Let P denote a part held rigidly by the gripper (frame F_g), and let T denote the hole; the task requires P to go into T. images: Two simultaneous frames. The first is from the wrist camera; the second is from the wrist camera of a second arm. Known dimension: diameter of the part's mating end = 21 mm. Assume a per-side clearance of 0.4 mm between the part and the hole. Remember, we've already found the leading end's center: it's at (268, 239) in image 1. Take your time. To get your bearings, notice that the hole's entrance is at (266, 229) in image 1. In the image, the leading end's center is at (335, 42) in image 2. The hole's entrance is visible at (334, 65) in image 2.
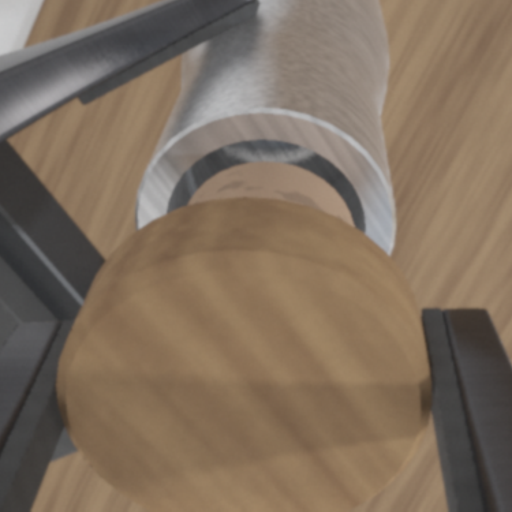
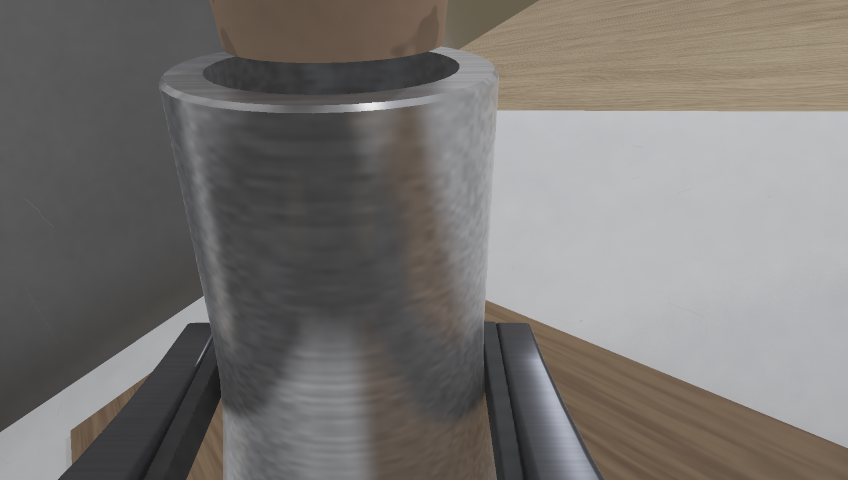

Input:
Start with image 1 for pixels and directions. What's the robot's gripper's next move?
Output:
It's lined up and straight, so guide it straight in.
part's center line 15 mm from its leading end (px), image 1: (256, 327)
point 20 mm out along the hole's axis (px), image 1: (251, 350)
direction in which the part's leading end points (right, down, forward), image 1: [-0.03, -0.47, 0.88]
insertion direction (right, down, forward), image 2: [0.00, 0.89, 0.46]
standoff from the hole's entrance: 1.9 mm
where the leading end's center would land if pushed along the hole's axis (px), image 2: (337, 64)
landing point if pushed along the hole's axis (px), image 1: (269, 230)
